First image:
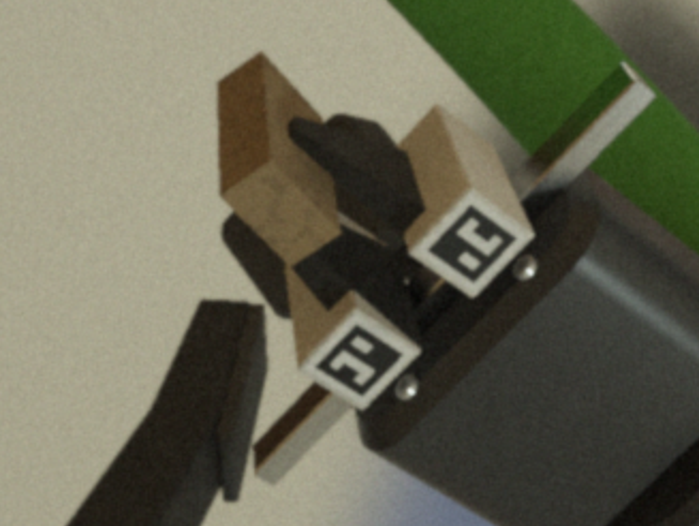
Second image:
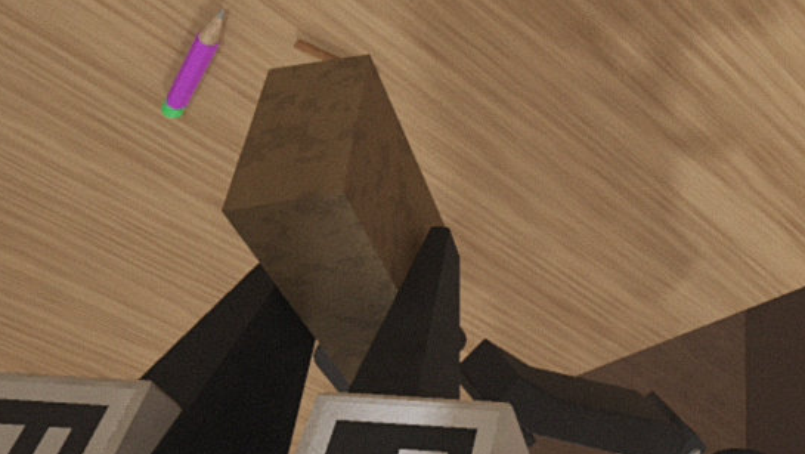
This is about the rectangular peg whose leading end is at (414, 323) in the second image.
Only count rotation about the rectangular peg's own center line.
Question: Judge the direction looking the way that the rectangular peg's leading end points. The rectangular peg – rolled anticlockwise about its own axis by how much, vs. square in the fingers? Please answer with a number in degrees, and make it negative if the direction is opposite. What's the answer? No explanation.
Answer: 12

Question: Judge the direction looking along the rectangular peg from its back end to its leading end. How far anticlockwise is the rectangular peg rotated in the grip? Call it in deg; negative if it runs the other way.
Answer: 12

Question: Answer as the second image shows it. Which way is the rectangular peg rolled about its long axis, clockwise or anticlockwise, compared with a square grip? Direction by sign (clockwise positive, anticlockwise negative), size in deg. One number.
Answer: -12
